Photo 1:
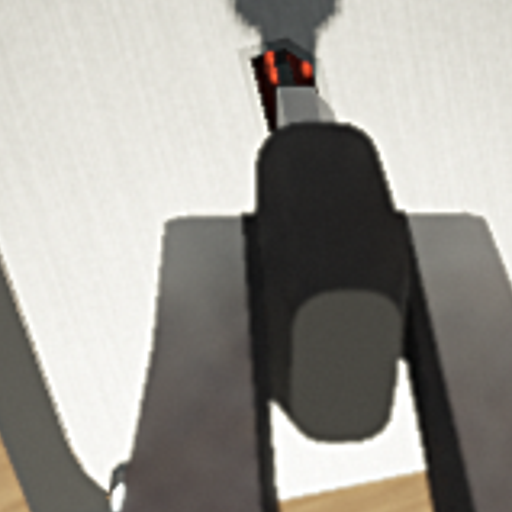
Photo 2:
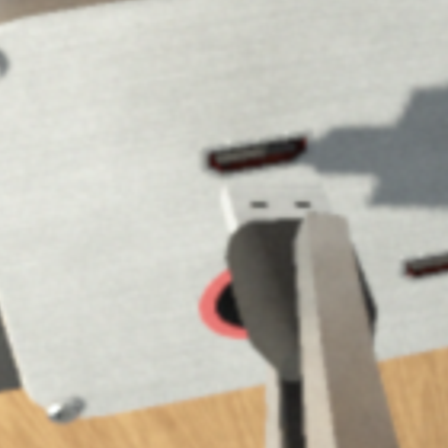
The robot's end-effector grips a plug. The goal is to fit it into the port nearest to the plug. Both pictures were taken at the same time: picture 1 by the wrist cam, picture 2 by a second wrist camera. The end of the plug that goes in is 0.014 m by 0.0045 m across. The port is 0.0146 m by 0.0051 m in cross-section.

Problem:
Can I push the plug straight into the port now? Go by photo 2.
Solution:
Not yet. Turn the plug 14° counterclockwise, as seen from its back end. Then guide it straight in.
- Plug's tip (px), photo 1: (304, 164)
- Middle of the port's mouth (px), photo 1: (296, 125)
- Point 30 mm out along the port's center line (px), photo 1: (332, 309)
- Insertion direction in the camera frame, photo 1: [-0.02, -0.45, 0.89]
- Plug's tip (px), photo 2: (269, 194)
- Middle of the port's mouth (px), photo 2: (257, 156)
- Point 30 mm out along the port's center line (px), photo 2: (311, 318)
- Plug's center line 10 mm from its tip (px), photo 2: (287, 247)
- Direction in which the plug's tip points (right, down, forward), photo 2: [-0.25, -0.74, 0.62]
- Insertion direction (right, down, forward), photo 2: [-0.25, -0.74, 0.62]
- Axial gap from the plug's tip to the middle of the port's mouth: 8 mm
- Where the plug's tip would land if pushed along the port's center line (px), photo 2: (257, 156)
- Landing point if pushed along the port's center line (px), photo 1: (296, 126)
